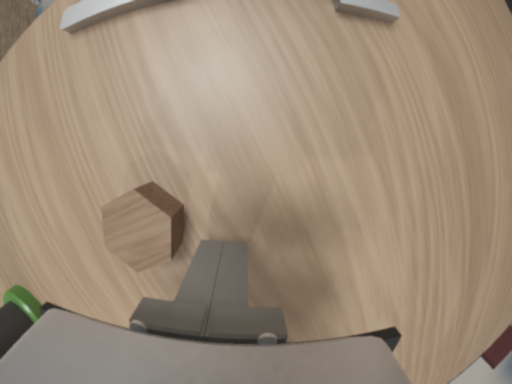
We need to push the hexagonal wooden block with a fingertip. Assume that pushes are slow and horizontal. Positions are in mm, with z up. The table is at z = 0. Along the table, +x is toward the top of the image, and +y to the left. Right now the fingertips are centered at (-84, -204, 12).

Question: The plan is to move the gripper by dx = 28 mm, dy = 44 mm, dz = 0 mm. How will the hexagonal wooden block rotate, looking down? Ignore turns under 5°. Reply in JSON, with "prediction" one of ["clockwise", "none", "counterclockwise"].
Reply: {"prediction": "counterclockwise"}

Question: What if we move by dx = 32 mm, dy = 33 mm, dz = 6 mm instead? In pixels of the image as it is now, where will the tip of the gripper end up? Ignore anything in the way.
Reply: (159, 199)

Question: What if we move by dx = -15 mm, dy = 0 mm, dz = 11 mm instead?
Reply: (223, 284)
